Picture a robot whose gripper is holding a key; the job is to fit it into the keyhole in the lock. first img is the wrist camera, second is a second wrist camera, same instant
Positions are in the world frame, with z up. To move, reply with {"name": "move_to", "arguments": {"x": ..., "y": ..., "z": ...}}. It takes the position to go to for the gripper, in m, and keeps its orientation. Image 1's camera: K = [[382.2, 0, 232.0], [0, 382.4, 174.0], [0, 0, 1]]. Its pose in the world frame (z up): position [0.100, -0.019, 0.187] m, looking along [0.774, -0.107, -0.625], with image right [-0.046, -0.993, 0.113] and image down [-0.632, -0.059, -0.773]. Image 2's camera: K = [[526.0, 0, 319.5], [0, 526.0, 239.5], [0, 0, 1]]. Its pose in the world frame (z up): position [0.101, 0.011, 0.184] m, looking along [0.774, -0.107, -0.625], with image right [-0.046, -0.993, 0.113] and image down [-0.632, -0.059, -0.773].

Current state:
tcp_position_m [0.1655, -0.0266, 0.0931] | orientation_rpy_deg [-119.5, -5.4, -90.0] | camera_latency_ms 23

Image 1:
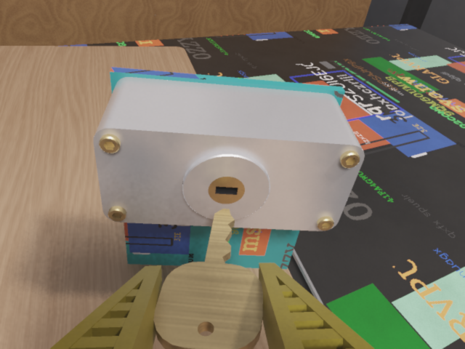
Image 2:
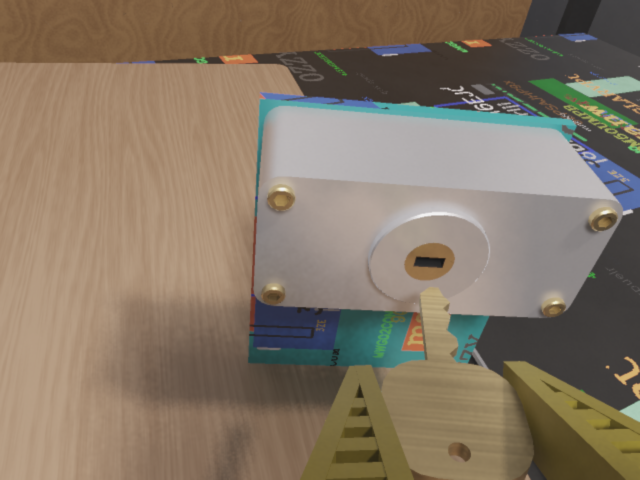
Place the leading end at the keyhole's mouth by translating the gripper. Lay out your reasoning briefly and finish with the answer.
Now at [0.1655, -0.0266, 0.0931]
Move by [0.0083, -0.0002, 0.0026]
x: 0.1655 + 0.0083 = 0.1738
y: -0.0266 - 0.0002 = -0.0268
z: 0.0931 + 0.0026 = 0.0957
Answer: {"name": "move_to", "arguments": {"x": 0.1738, "y": -0.0268, "z": 0.0957}}
